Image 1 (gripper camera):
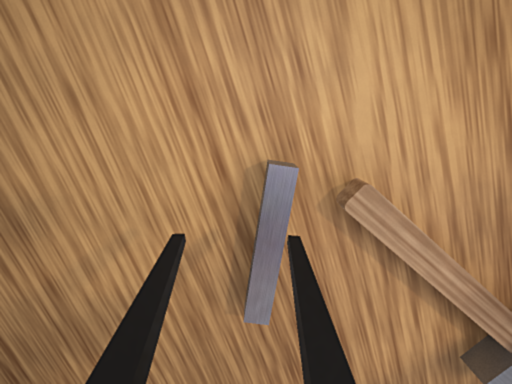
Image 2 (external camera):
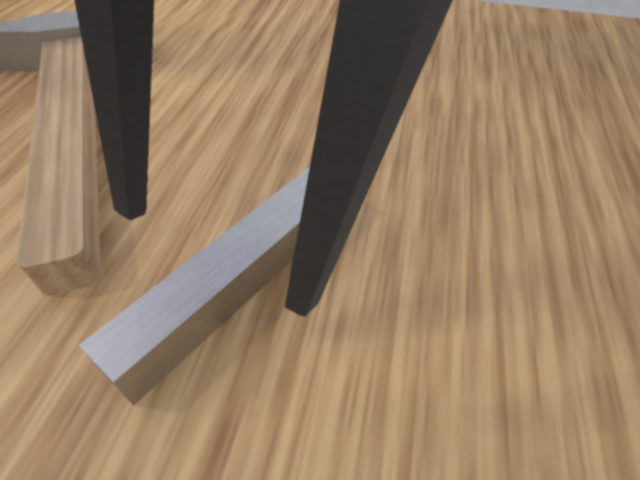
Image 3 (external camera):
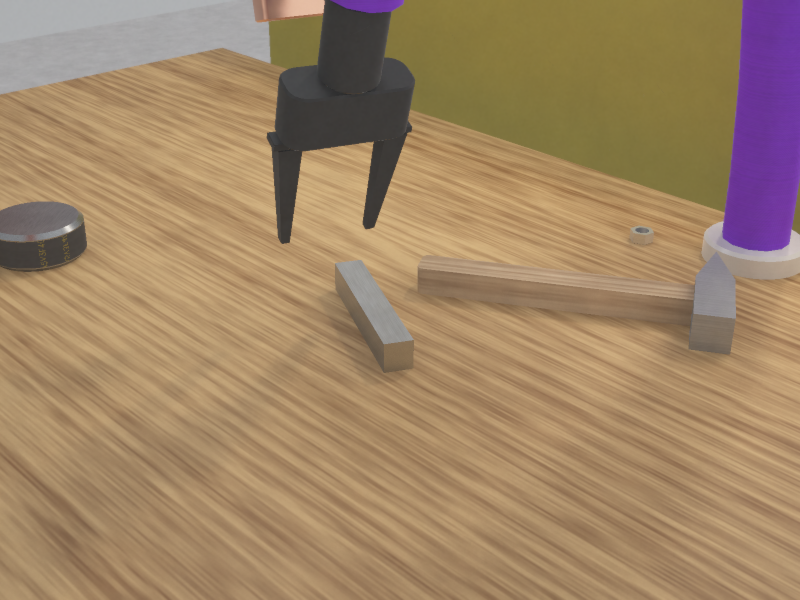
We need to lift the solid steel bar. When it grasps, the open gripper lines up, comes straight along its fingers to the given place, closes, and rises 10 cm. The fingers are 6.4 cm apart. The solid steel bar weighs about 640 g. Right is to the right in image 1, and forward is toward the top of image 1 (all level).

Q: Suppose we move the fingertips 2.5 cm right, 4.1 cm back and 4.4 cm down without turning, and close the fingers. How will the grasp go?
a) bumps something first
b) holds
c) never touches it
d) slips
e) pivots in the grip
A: c

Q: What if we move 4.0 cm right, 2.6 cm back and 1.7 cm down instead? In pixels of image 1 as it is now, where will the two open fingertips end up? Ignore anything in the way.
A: [249, 260] and [338, 261]

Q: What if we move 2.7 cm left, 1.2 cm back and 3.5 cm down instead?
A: [163, 232] and [246, 233]

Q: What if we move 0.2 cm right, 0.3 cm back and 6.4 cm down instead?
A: [207, 208] and [280, 209]
